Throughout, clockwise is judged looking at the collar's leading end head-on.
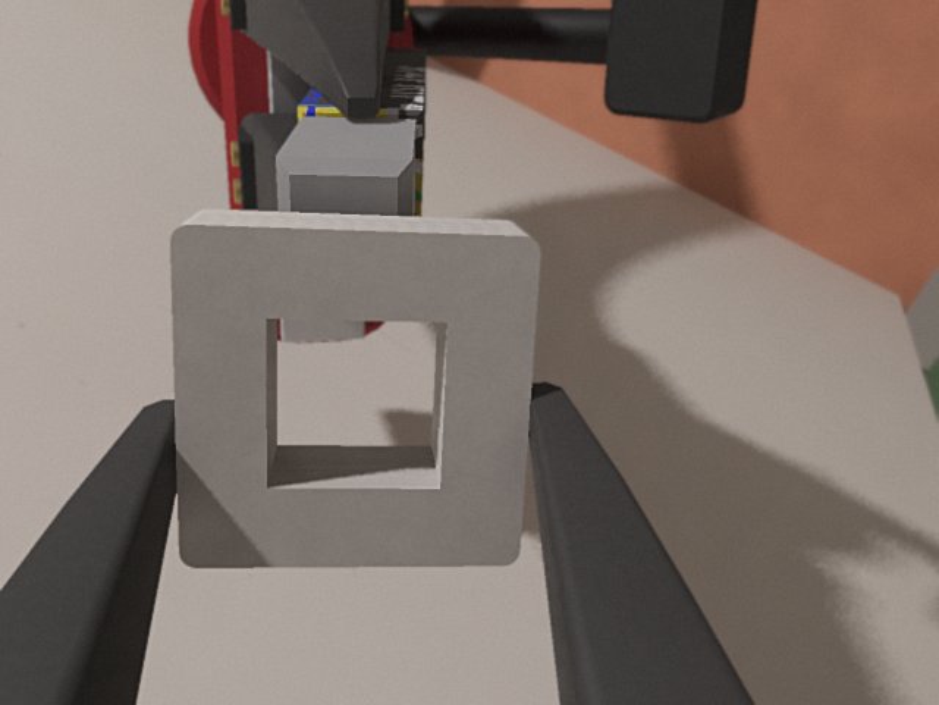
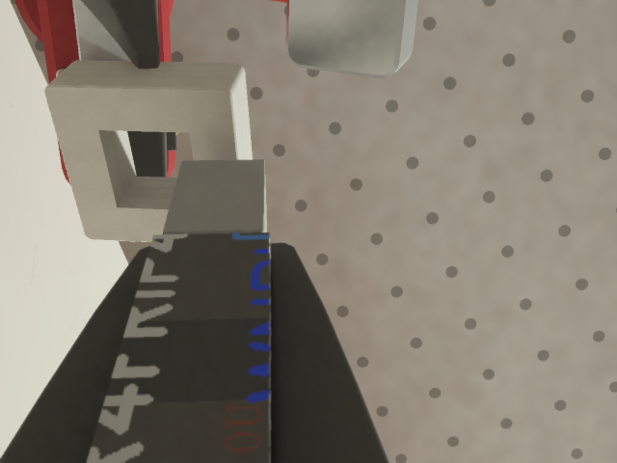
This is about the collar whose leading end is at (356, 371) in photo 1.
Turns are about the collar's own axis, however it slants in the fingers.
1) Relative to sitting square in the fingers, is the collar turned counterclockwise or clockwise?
counterclockwise
